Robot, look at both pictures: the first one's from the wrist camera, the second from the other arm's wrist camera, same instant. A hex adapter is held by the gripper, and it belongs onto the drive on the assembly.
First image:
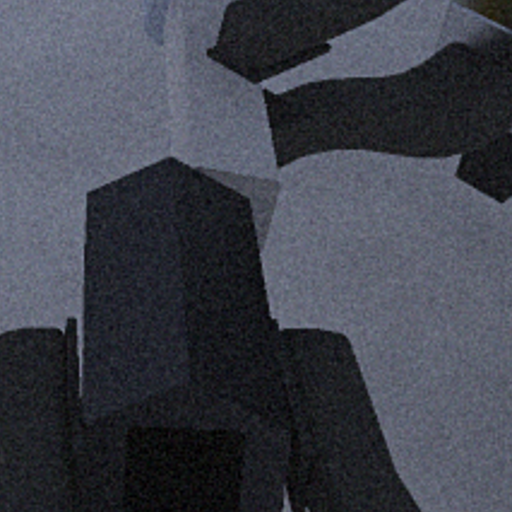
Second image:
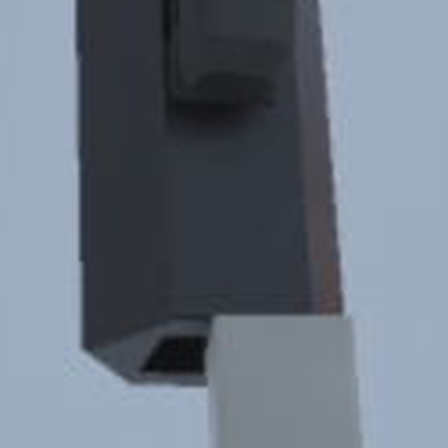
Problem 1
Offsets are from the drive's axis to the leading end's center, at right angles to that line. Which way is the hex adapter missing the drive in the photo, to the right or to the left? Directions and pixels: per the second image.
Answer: It's missing it to the left.
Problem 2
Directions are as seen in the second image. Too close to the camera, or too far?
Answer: Too far.
